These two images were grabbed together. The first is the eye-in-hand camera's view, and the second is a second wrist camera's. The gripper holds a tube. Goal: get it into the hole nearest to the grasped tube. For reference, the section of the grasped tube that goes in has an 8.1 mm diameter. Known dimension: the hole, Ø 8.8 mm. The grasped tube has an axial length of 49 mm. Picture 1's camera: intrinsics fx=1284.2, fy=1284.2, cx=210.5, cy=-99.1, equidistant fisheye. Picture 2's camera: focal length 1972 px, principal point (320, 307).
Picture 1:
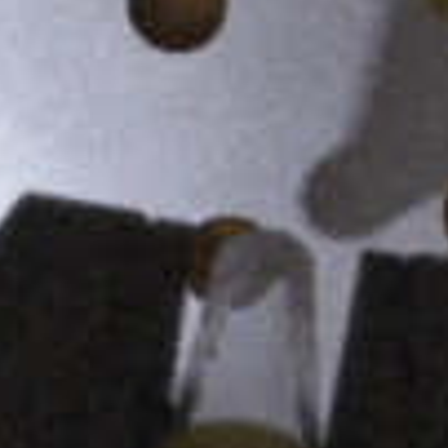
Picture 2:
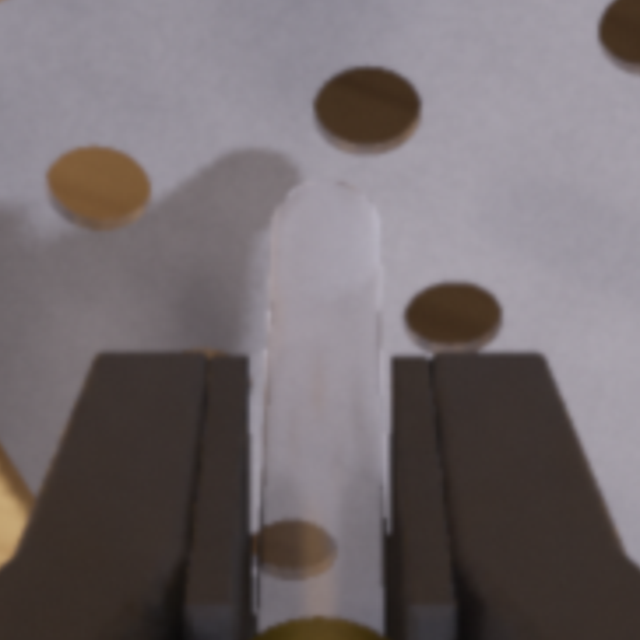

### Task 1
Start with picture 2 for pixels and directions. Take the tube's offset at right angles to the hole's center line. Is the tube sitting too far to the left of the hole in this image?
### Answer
Yes

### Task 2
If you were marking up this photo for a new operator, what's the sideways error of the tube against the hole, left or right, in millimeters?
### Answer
Left, 3.3 mm

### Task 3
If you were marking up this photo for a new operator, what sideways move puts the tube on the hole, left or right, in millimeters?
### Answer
Right, 3.3 mm

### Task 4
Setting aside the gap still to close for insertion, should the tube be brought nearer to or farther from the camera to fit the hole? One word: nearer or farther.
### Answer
nearer
